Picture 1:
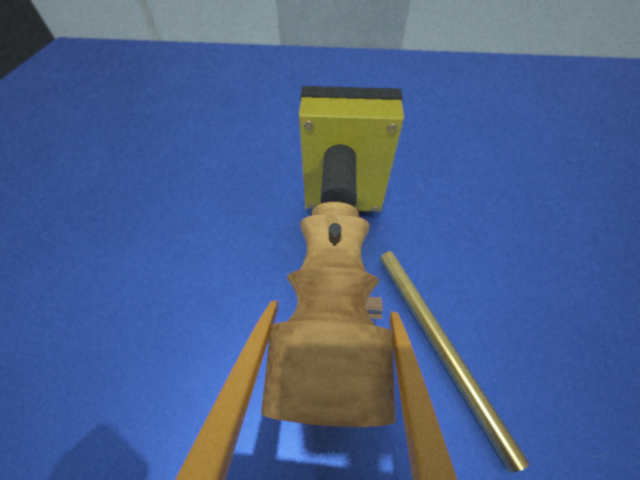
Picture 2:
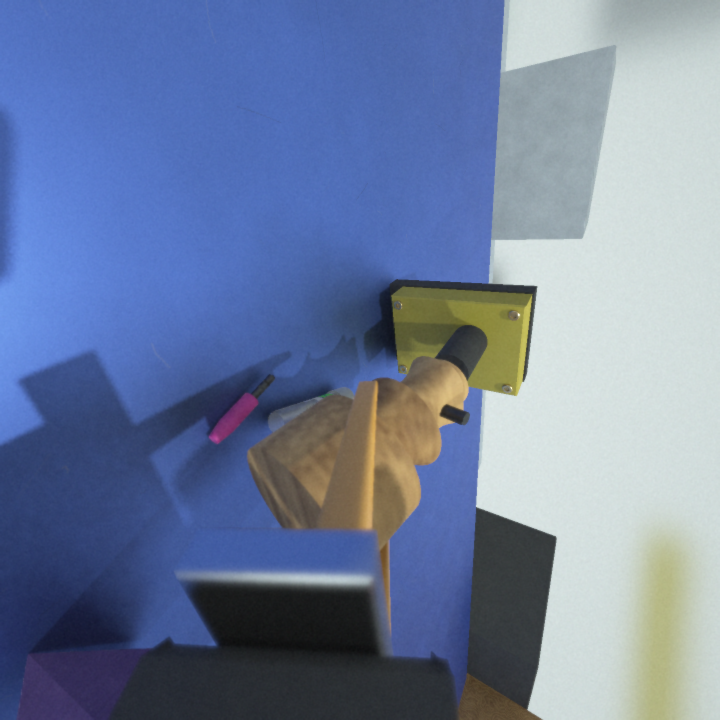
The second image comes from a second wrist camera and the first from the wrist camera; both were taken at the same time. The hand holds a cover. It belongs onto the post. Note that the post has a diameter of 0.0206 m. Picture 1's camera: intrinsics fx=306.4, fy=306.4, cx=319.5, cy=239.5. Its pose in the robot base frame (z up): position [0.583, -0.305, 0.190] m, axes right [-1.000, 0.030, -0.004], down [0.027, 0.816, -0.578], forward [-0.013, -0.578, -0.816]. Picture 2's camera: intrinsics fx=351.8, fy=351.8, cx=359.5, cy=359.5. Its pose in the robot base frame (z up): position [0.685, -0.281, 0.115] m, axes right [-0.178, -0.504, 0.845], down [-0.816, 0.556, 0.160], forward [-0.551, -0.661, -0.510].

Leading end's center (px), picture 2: (445, 381)
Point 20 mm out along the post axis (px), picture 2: (435, 392)
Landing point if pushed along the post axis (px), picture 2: (453, 369)
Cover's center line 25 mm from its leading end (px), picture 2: (416, 408)
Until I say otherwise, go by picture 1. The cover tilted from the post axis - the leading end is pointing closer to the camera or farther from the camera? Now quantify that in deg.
11.9° closer
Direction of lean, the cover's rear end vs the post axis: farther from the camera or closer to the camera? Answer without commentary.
Farther
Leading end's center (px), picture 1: (335, 213)
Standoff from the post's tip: 12 mm
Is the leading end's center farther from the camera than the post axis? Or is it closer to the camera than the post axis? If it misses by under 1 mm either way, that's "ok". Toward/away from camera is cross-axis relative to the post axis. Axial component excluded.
Closer
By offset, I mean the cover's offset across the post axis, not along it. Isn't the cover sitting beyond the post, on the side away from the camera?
No
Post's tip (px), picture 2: (449, 371)
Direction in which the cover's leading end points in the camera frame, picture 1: [0.05, -0.92, 0.40]
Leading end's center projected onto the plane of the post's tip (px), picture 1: (335, 197)
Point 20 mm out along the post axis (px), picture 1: (337, 228)
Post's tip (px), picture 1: (338, 200)
